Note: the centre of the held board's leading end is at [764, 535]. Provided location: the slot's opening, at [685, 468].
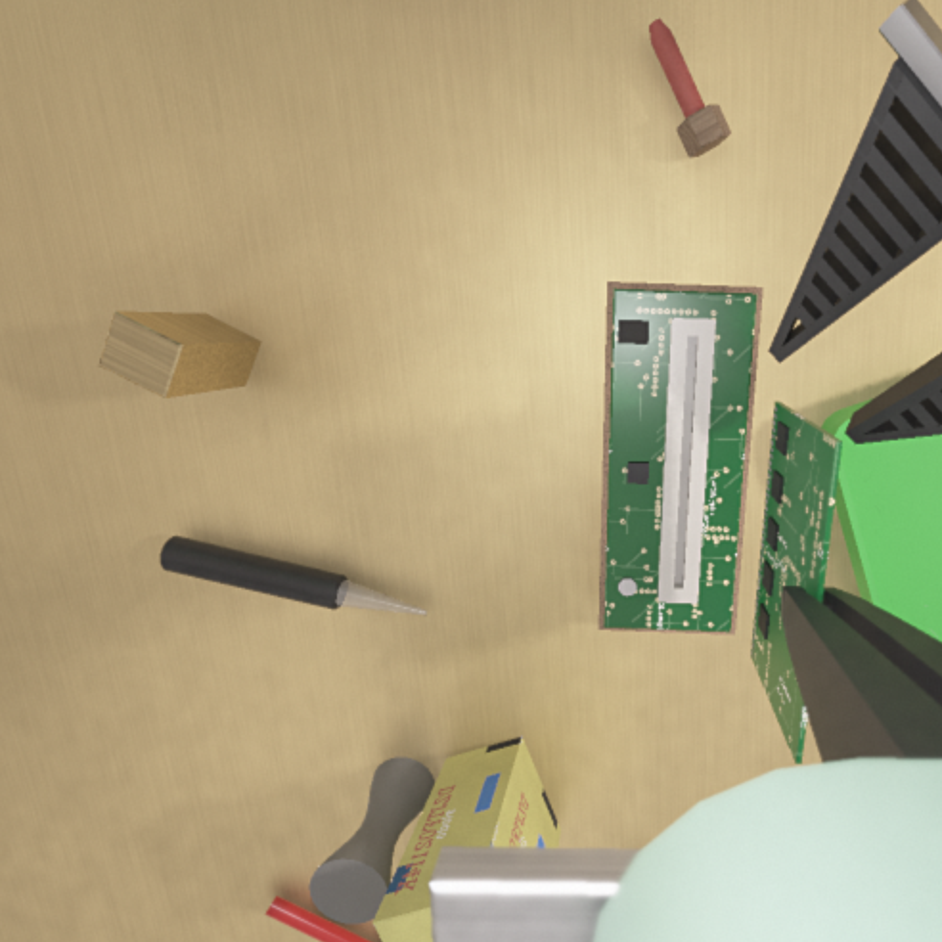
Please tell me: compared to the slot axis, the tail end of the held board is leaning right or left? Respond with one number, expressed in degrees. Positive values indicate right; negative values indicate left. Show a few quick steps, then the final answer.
Leading end at [764, 535]
30 mm back along its center line: [787, 571]
If it were straight, that would be at [781, 565]
The difference has a component of 6.5 px right
At about 3.66 px/mm, that's 6.5 / 3.66 = 1.8 mm
Its tail end leans asin(1.8 / 30) = 3° that way, so its leading end points left
Final answer: 3
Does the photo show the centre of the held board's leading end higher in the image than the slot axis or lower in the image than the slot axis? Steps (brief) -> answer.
Leading end at [764, 535], slot at [685, 468]
Gap along the axis ≈ 21.3 mm
Pushed straight in, it lands at [754, 518]
Its miss has a component of 50.1 px down in the image
Scale that way ≈ 2.9 px/mm
Offset = 50.1 / 2.9 = 17.3 mm
Final answer: Lower
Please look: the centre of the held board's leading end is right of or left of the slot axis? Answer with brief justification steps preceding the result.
Leading end at [764, 535], slot at [685, 468]
Gap along the axis ≈ 21.3 mm
Pushed straight in, it lands at [754, 518]
Its miss has a component of 70.6 px right
Scale that way ≈ 2.97 px/mm
Offset = 70.6 / 2.97 = 23.8 mm
Final answer: Right
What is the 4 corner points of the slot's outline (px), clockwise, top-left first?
[687, 336], [698, 337], [683, 588], [673, 588]
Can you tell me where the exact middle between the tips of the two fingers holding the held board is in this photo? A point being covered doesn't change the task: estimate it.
[804, 595]
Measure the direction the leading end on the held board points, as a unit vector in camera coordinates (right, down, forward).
[-0.04, -0.33, 0.94]
